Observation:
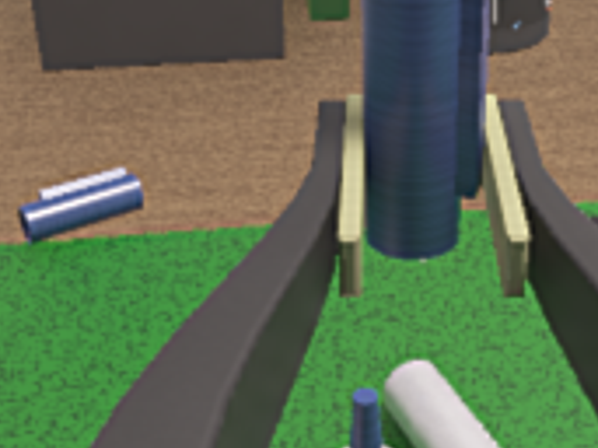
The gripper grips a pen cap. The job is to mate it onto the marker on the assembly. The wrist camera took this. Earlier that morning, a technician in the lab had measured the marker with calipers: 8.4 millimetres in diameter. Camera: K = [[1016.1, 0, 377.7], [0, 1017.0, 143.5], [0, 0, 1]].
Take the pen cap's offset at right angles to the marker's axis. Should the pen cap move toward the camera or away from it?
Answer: toward
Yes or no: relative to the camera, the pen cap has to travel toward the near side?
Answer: Yes
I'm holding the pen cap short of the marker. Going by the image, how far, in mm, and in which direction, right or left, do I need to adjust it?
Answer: 5.2 mm, left
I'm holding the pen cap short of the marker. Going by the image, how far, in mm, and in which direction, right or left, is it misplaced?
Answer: 5.2 mm, right
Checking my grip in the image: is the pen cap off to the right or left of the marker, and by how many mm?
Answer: Right, 5.2 mm
